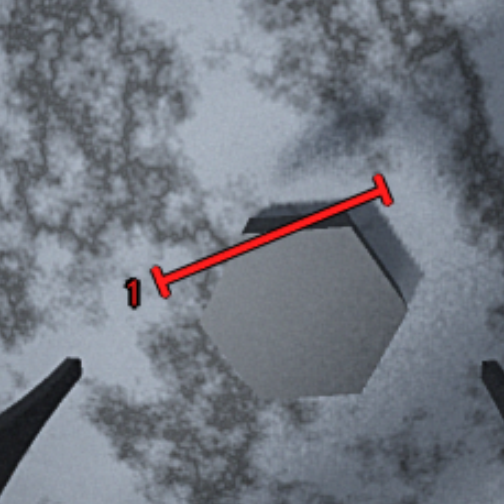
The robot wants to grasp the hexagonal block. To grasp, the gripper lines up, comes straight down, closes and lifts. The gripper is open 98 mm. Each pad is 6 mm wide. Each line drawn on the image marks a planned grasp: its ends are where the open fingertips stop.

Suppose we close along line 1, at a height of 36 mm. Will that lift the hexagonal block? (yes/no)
no
